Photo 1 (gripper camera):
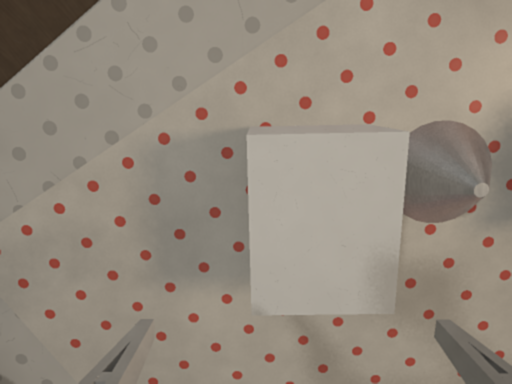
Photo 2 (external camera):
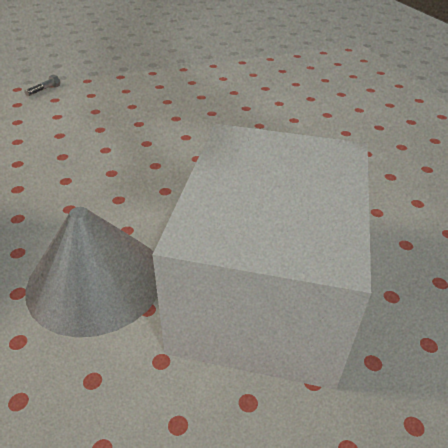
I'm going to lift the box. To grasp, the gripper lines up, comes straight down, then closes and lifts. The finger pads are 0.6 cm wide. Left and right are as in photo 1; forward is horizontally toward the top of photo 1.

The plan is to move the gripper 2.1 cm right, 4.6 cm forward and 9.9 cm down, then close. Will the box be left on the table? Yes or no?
No

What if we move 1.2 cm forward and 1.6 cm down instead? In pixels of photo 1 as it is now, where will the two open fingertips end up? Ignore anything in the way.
(165, 266) and (417, 266)

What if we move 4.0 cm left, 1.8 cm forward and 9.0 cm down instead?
(128, 194) and (283, 194)

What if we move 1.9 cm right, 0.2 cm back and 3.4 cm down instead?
(227, 280) and (440, 280)

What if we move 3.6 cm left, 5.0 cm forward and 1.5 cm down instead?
(40, 155) and (312, 154)

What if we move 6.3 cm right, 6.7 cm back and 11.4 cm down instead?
(307, 309) and (434, 310)

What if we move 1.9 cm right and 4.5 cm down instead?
(231, 262) and (430, 262)
